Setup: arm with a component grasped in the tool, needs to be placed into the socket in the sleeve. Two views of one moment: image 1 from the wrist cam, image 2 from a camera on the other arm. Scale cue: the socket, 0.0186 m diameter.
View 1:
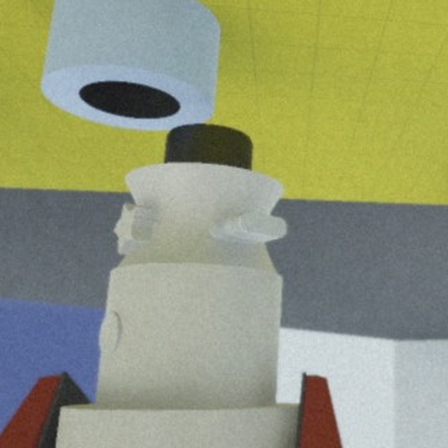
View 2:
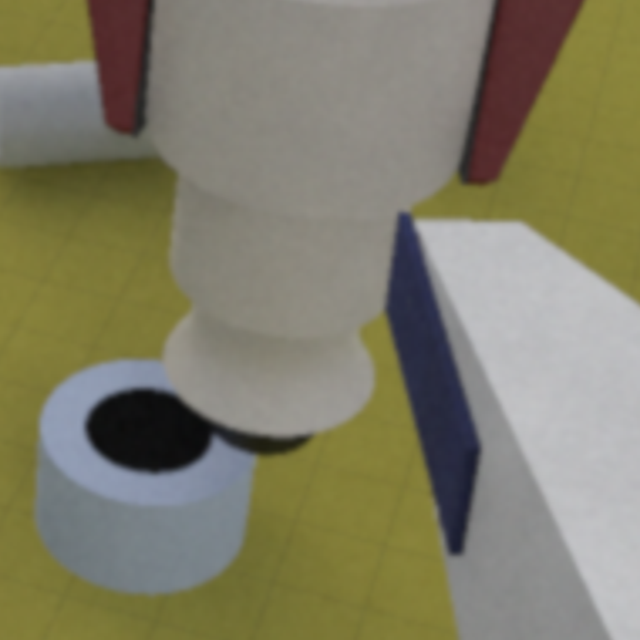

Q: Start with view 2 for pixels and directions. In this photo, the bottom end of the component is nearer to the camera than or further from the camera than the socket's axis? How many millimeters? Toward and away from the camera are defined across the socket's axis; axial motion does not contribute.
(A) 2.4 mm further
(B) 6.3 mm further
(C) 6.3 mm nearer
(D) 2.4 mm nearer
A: D
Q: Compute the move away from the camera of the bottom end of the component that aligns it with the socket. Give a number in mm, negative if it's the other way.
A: 2.4
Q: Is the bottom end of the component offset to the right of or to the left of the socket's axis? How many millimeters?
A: right, 15.5 mm
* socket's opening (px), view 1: [130, 101]
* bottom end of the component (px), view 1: [210, 138]
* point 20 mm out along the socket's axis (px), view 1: [118, 200]
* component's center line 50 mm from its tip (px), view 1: [188, 410]
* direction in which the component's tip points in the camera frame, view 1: [0.00, -0.96, 0.28]
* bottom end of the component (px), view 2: [260, 418]
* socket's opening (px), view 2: [148, 429]
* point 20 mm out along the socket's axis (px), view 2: [160, 321]
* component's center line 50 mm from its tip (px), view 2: [304, 120]
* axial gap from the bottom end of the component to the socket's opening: 7.0 mm
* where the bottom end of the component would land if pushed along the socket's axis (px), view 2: [255, 455]
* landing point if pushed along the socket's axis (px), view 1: [213, 104]
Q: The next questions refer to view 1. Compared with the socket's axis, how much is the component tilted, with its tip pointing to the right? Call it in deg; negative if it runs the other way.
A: 0
